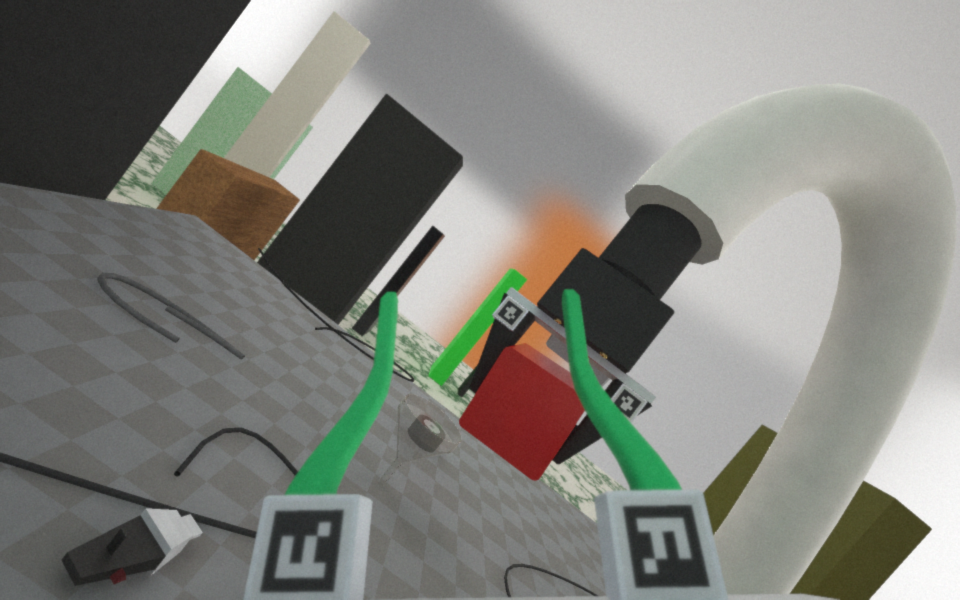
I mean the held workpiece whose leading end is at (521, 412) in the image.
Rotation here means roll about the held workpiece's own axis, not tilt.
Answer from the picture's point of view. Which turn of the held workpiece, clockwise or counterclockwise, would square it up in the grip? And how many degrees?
4.7° clockwise

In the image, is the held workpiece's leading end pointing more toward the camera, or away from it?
Toward

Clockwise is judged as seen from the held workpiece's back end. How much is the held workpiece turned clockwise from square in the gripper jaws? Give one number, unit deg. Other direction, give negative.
4.7
